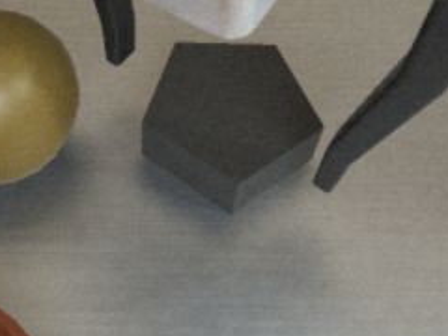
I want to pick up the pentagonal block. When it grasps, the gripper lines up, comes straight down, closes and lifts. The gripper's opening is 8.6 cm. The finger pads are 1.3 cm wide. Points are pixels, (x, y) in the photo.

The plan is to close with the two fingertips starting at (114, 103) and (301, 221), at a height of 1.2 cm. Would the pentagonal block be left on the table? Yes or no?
No
